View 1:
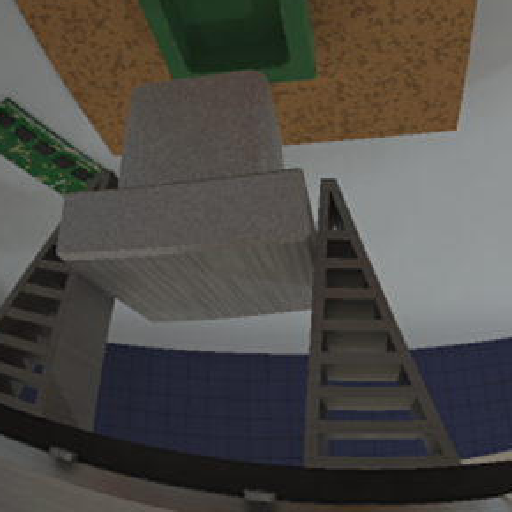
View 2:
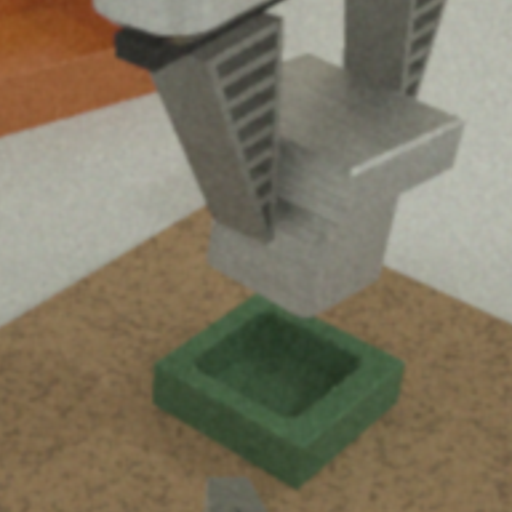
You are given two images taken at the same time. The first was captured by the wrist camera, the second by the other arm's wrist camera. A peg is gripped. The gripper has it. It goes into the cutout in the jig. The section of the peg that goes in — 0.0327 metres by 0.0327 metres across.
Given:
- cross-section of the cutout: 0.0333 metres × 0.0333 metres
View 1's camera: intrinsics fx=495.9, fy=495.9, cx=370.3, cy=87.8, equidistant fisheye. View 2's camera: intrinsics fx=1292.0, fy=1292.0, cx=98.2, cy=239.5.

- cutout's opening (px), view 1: [225, 31]
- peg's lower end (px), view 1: [210, 120]
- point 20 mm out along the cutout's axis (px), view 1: [216, 82]
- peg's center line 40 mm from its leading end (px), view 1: [210, 276]
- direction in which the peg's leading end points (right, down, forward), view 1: [-0.17, -0.76, 0.63]
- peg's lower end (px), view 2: [293, 267]
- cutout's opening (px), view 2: [277, 360]
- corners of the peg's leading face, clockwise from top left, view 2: [199, 259], [281, 219], [386, 275], [306, 321]
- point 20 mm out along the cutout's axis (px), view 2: [284, 298]
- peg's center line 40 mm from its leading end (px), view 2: [323, 119]
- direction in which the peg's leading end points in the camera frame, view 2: [-0.10, 0.85, 0.51]
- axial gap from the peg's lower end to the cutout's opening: 30.7 mm
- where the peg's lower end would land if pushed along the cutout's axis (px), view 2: [281, 365]
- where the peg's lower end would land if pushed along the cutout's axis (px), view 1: [224, 36]

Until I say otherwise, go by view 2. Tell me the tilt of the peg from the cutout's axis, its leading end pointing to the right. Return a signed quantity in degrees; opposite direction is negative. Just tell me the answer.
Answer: -4

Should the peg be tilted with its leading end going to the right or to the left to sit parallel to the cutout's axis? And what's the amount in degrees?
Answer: right, 4 degrees

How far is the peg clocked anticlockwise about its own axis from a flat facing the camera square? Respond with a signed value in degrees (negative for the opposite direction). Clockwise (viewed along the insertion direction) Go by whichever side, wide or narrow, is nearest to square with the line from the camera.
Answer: -31

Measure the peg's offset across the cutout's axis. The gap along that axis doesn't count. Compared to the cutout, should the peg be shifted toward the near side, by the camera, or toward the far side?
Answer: Toward the far side, 1.9 mm.

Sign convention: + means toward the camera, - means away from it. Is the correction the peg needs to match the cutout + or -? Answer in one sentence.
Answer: The correction is -.

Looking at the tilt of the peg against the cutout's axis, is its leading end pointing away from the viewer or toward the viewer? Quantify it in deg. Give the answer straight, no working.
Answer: toward, 3 degrees

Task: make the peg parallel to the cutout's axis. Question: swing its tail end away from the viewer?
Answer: no
